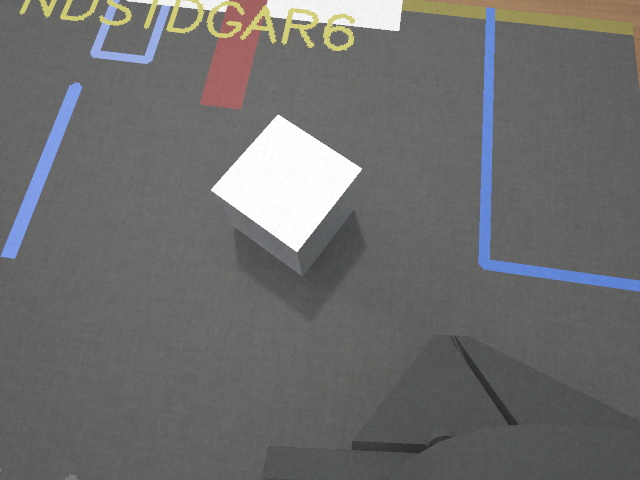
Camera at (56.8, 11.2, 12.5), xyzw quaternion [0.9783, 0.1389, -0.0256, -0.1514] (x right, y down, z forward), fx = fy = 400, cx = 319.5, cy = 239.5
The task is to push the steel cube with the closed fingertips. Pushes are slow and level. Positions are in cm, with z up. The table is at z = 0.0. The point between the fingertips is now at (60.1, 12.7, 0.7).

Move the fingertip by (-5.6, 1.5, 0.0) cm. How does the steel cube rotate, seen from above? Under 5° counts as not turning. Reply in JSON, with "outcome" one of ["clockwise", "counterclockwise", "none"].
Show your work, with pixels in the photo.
The push goes from (448, 346) to (279, 247).
In the photo, it goes mostly left.
The center of mass is at (291, 200). Projected to the push's height, it's at (292, 210).
The push's line passes below the center of mass.
Pushing left, below the center of mass, turns it clockwise.
Answer: {"outcome": "clockwise"}

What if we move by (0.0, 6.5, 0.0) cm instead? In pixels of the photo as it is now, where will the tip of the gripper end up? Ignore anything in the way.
(485, 151)

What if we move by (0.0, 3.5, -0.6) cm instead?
(463, 239)
